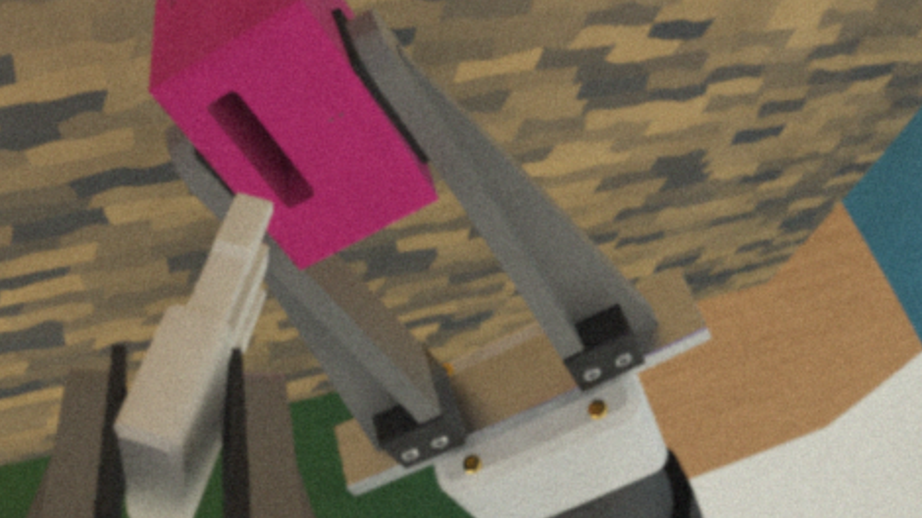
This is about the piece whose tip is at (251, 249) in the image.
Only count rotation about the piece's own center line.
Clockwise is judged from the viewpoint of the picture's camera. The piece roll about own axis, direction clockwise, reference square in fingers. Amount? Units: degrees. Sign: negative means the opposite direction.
-2.3
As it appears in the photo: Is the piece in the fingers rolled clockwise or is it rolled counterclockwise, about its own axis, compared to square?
counterclockwise
